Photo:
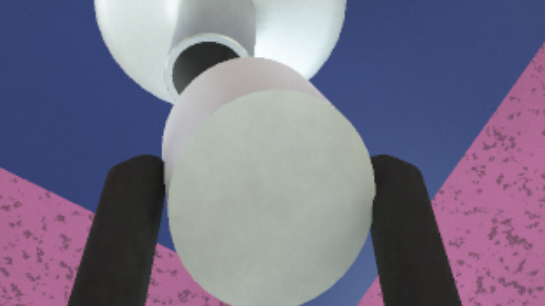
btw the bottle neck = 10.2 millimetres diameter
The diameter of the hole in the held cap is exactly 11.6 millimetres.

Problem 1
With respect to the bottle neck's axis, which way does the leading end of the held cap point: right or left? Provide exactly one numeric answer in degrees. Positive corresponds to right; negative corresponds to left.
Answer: -9

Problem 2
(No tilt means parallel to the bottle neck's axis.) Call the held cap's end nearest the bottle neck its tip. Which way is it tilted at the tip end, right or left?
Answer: left

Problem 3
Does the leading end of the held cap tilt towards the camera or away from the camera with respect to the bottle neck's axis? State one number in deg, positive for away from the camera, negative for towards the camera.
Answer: +19

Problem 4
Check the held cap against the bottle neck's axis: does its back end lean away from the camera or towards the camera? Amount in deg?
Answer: 19° towards

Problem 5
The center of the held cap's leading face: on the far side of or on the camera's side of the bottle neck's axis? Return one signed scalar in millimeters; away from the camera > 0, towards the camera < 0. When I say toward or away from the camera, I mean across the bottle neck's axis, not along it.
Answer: 0
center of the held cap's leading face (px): (248, 143)
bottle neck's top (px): (209, 75)
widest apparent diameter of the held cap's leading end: 180 px
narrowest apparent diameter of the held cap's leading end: 166 px
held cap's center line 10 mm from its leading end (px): (267, 183)
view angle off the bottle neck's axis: 31°
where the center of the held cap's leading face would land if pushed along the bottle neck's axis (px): (250, 81)
